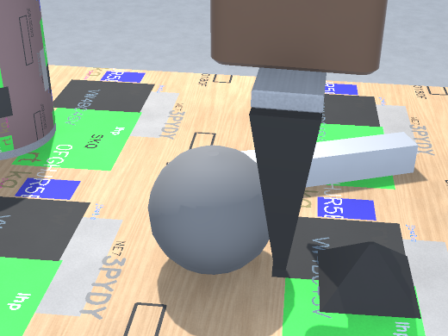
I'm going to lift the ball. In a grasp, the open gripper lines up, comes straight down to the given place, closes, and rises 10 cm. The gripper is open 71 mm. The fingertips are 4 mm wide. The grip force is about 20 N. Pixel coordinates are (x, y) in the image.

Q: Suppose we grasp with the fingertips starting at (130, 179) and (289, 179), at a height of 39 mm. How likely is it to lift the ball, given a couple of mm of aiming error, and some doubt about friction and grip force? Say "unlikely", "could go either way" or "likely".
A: could go either way
